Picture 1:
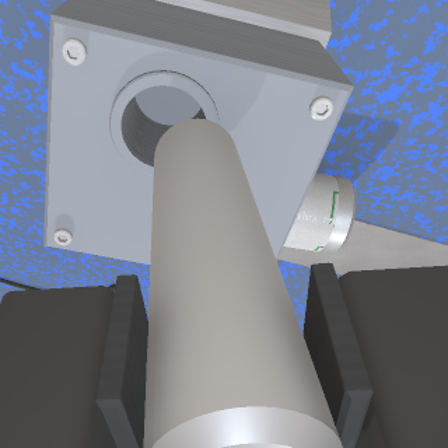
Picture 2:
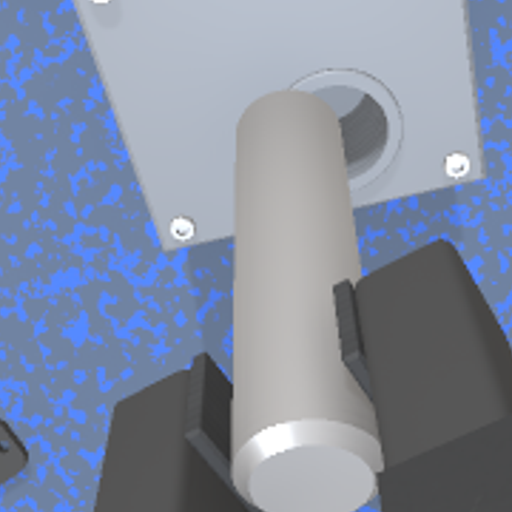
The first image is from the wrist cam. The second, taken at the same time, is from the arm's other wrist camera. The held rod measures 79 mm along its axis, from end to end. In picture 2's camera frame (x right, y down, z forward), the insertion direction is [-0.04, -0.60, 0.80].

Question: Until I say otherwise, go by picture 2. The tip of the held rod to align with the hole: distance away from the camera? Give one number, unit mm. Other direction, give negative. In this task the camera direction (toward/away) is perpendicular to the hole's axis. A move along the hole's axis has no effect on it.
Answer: 4
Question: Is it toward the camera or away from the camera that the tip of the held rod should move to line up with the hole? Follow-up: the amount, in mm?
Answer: 4 mm away
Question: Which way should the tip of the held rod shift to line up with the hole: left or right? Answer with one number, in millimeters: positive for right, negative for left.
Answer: 8
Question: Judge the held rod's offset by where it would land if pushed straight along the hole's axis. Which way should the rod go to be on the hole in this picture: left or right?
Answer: right
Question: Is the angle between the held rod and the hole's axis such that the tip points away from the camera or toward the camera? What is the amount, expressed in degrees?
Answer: 5° toward
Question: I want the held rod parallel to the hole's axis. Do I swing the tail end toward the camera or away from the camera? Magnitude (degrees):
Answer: 5° toward
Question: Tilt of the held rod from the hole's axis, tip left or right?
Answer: Right
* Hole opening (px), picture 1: (164, 129)
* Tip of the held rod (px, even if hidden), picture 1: (195, 156)
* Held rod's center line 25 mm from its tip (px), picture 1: (203, 208)
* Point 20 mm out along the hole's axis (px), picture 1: (157, 171)
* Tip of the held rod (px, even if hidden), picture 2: (287, 131)
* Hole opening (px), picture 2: (335, 135)
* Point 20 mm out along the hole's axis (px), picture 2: (348, 190)
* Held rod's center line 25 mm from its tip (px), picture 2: (293, 213)
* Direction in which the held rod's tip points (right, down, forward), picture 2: [-0.01, -0.67, 0.74]
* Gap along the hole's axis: 2 mm
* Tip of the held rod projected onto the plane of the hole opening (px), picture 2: (287, 126)
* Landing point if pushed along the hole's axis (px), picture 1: (195, 153)
